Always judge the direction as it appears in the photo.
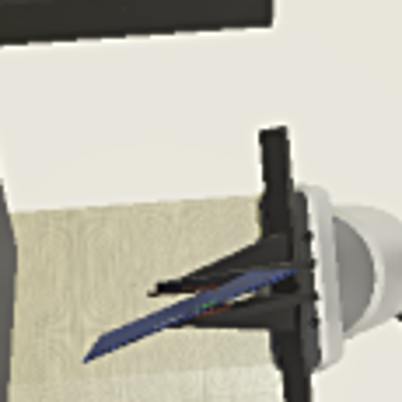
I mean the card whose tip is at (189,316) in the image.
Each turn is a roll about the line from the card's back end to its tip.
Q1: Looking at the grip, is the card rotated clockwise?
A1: no

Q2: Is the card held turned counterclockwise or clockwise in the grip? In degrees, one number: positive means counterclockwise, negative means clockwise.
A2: 17.0
